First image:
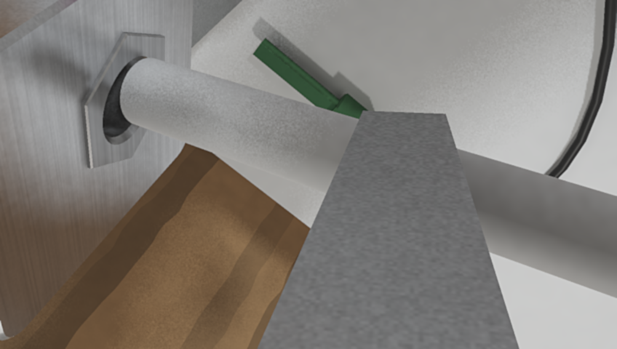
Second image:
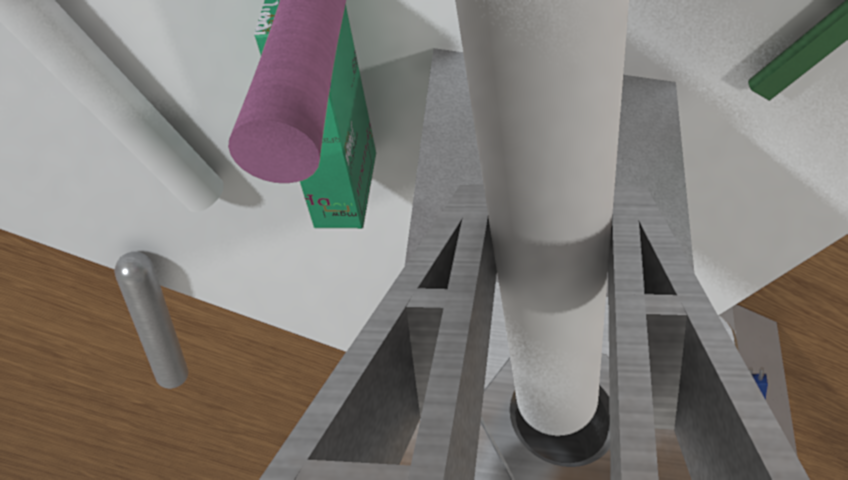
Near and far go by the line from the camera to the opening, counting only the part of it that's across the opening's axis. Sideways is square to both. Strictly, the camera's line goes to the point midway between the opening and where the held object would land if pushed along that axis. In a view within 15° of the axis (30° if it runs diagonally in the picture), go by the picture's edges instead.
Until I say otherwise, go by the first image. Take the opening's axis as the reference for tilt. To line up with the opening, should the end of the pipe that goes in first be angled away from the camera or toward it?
toward

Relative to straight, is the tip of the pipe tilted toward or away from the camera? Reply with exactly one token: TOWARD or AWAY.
AWAY

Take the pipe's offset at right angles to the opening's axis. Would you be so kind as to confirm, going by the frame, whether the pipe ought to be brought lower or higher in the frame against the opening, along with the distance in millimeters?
Lower, 3.5 mm

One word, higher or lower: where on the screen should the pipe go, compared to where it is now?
lower

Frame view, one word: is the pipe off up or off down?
up

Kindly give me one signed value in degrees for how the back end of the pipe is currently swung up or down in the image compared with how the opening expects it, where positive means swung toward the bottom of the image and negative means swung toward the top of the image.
-2°

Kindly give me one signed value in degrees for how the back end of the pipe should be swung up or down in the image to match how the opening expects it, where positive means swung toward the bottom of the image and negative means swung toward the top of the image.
+2°

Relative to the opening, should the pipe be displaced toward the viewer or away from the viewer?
Toward the viewer

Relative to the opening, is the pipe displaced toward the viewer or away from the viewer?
Away from the viewer
